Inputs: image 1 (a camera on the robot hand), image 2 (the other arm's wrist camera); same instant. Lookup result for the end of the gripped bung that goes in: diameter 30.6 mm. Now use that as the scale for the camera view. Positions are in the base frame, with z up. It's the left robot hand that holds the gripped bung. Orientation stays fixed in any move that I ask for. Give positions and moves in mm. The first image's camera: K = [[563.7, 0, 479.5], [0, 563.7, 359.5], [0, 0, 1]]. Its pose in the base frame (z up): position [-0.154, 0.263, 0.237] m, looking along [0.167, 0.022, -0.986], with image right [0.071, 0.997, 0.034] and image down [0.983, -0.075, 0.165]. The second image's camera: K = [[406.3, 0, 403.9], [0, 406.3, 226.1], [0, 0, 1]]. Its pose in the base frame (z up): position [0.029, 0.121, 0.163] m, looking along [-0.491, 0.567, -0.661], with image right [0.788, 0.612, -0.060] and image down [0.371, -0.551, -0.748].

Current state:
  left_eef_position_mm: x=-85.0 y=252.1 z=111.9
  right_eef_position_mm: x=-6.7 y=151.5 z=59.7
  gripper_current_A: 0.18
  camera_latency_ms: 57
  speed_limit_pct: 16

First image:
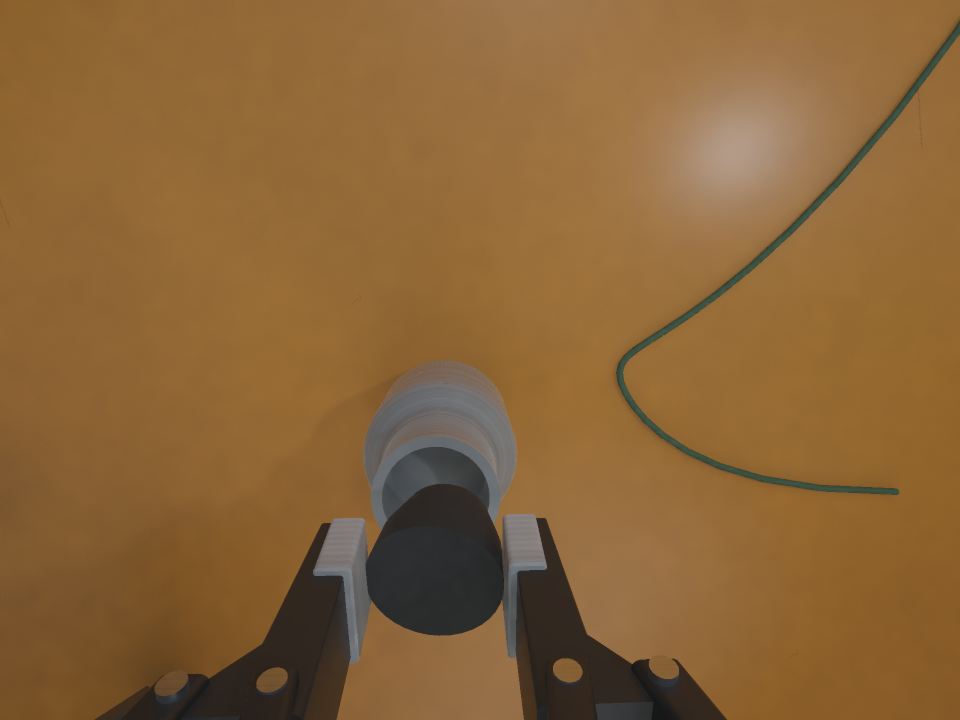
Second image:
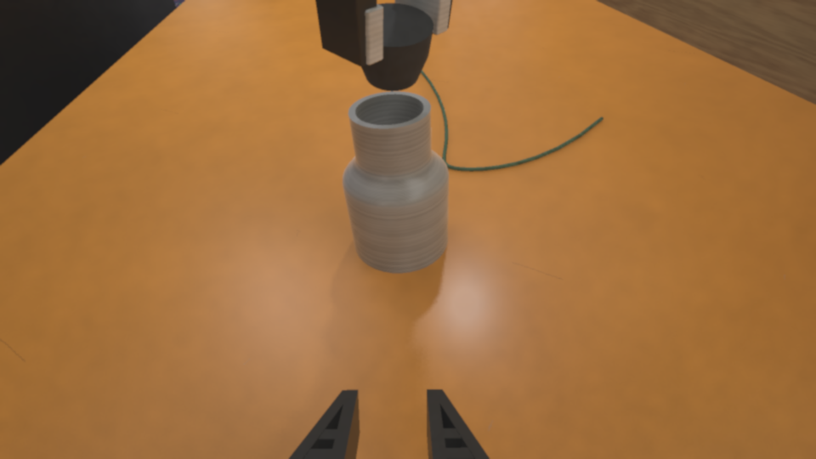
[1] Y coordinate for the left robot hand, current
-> 252.1 mm

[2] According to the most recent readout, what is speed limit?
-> 16%
